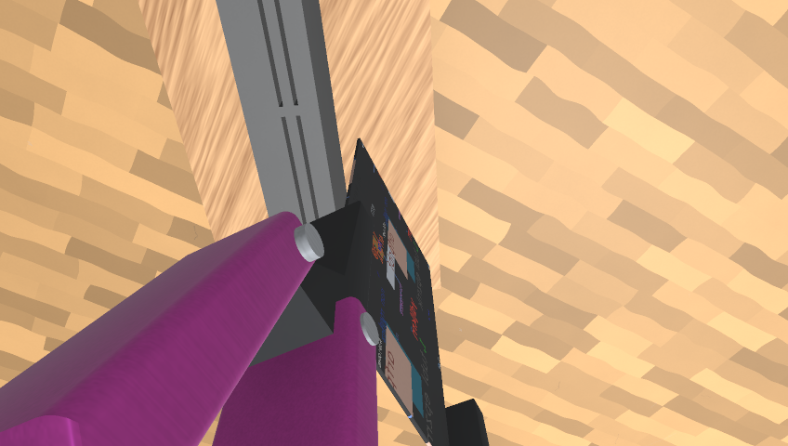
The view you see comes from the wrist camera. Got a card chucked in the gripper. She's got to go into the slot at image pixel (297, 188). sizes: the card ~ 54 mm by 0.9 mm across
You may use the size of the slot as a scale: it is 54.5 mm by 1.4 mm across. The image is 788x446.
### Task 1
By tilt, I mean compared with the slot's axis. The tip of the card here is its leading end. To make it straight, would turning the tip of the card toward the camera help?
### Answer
Yes
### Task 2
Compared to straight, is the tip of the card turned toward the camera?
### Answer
No
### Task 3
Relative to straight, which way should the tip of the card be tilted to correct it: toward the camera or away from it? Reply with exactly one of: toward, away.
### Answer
toward
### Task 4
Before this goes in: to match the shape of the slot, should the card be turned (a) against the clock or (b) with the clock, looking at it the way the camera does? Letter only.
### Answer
b
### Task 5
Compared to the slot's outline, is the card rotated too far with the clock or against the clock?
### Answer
against
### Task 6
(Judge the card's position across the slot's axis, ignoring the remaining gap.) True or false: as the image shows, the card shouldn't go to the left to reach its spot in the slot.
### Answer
False
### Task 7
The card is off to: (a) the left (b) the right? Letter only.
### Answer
b
